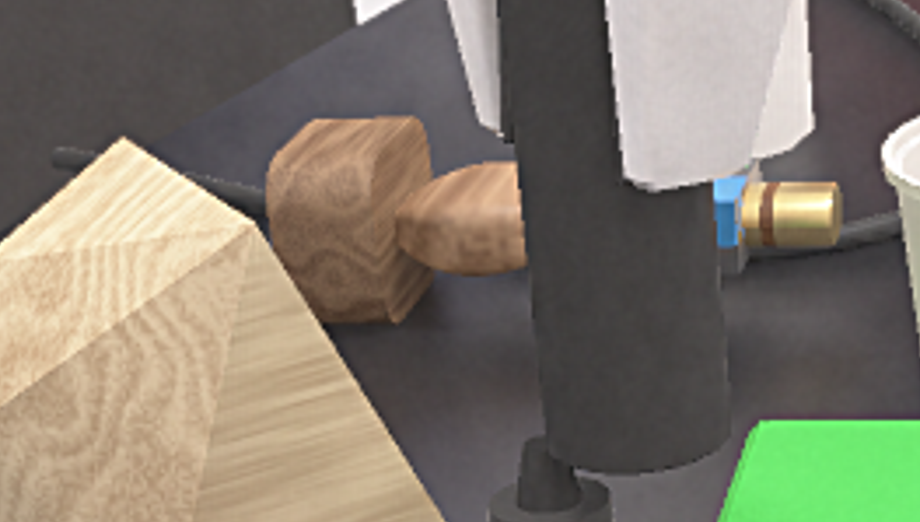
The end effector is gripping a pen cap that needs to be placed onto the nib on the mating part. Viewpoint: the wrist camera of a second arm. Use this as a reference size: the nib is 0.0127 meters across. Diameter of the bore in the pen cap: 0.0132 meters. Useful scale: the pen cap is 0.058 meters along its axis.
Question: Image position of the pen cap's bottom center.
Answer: (639, 438)
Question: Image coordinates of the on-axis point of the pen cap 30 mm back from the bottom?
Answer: (609, 119)
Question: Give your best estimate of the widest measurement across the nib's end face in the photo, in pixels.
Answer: 41 px
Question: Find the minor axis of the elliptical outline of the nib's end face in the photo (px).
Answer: 16 px
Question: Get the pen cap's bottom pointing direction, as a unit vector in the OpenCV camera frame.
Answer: [0.08, 0.90, 0.44]
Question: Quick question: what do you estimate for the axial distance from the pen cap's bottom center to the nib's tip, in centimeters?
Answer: 0.02 cm
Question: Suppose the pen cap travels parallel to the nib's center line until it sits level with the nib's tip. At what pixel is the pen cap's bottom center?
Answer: (639, 439)
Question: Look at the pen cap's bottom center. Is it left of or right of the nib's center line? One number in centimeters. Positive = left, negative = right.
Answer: -0.88
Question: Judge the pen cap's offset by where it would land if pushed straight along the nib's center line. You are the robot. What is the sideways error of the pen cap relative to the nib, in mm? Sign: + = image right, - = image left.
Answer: +8.8 mm
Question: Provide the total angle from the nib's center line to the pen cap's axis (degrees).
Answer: 0 degrees
